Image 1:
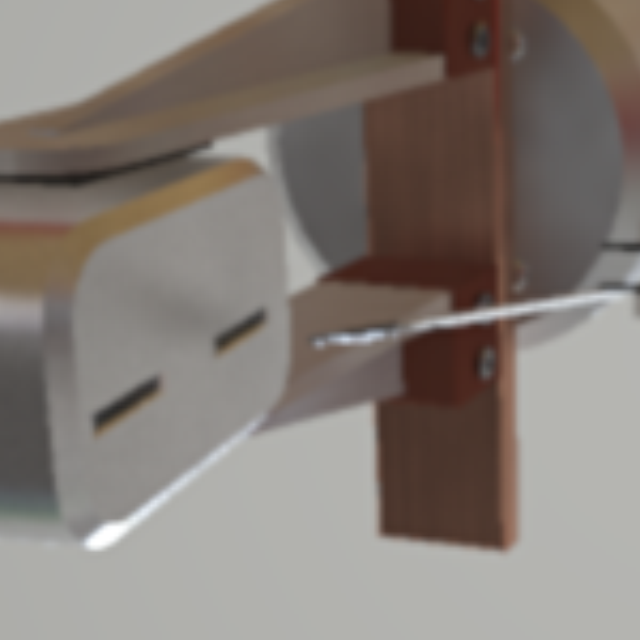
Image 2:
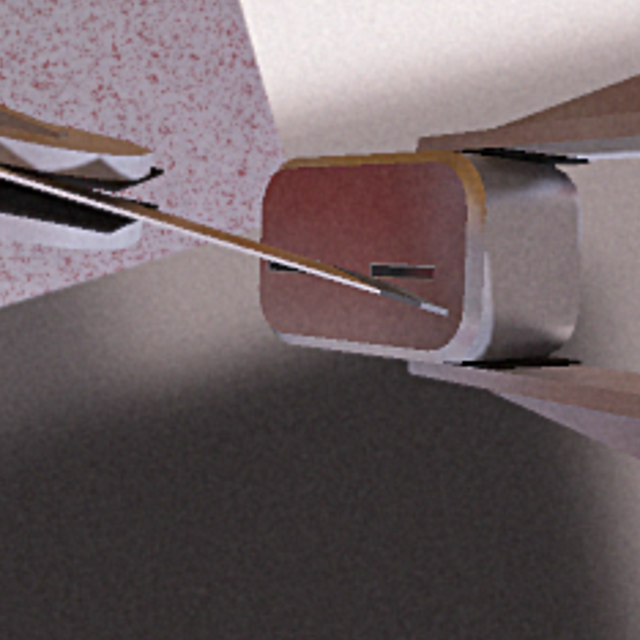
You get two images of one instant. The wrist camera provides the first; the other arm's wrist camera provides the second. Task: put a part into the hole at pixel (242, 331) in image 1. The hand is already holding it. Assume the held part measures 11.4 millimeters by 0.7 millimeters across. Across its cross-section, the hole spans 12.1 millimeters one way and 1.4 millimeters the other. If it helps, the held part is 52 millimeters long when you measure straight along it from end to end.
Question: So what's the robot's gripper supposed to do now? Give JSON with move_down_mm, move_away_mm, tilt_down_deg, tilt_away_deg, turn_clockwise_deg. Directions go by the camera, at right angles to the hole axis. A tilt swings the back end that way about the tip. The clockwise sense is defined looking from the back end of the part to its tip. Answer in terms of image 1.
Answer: {"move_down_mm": -0.1, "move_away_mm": -10.8, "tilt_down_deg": 11, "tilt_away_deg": 11, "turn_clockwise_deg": -14}
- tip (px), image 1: (337, 338)
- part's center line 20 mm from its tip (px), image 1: (512, 308)
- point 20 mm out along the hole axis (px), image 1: (441, 342)
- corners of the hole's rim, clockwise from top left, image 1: (215, 340), (266, 308), (267, 322), (216, 355)
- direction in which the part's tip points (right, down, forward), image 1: [-0.95, 0.14, 0.29]
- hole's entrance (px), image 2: (400, 272)
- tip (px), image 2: (421, 300)
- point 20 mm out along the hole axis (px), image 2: (275, 268)
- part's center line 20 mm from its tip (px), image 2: (281, 256)
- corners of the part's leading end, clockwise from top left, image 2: (398, 285), (448, 310), (446, 315), (397, 290)
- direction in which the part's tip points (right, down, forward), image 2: [0.72, 0.24, 0.66]
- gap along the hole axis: 5.7 mm
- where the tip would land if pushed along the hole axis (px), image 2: (454, 300)
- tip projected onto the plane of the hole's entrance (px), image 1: (284, 334)
